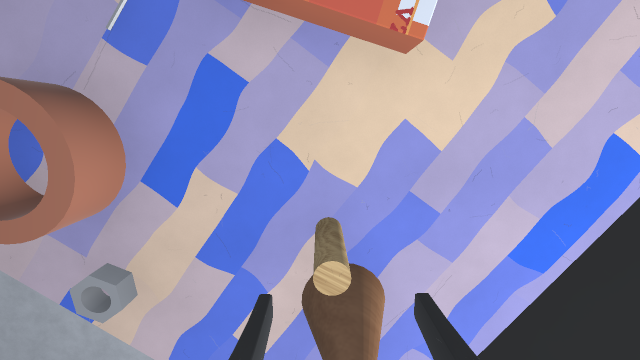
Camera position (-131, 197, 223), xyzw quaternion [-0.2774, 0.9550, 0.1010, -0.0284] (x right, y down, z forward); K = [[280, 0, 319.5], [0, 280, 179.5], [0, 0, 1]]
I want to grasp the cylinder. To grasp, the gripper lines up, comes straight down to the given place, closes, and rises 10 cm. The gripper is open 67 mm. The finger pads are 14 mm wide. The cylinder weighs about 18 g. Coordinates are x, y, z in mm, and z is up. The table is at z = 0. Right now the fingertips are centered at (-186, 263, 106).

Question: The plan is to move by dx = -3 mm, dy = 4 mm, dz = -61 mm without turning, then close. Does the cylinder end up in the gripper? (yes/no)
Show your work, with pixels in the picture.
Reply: Open fingertips: (288, 255) and (385, 254)
Their height above the table: 45 mm
Way in: clear.
The fingers overlap it by 30 mm from their tips.
Width at the pads: 23 mm
Once gripped, the pads press on it head-on.
Weight: about 18 g
Center of mass: (330, 249), 0 mm horizontally from the middle of where it's gripped
The pads can hold that.
Answer: yes

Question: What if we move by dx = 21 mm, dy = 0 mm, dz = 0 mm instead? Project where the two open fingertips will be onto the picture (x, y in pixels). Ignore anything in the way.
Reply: (233, 283) and (377, 282)
